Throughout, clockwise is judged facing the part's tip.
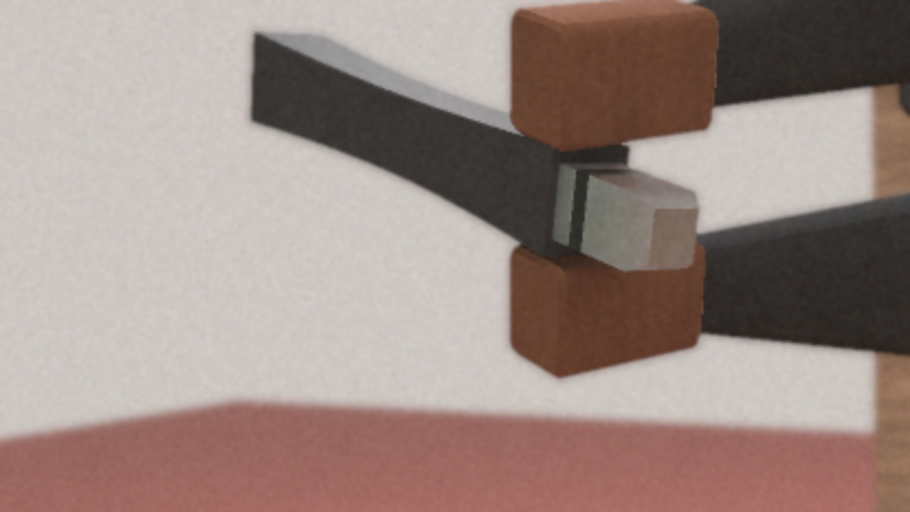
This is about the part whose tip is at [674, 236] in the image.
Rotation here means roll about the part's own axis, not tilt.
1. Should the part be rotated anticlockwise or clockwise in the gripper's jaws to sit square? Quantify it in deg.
Anticlockwise, 7°
